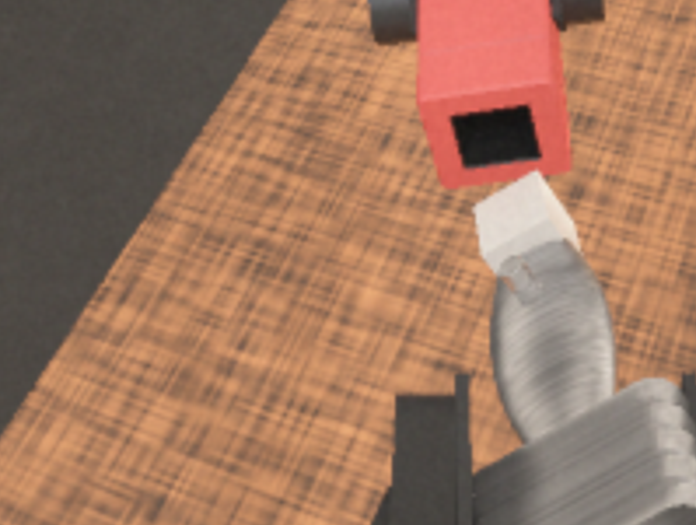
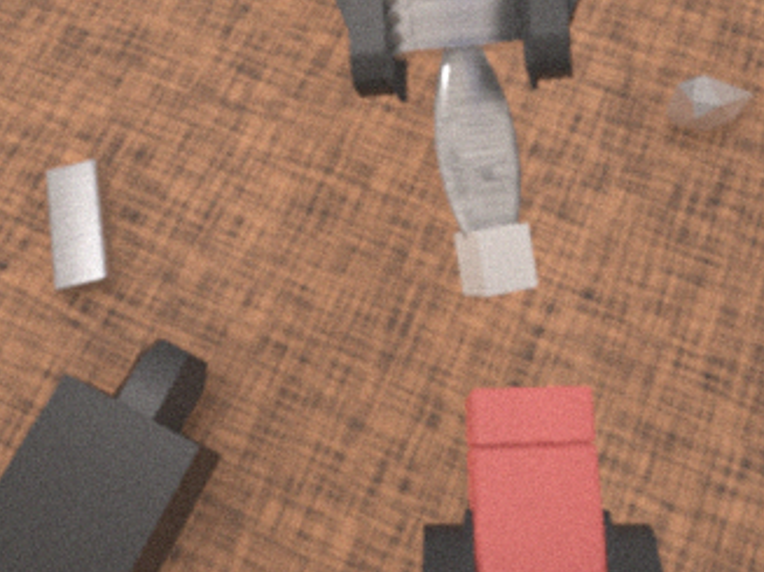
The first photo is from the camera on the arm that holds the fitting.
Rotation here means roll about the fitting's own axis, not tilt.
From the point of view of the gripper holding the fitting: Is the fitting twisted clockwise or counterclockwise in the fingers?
Counterclockwise
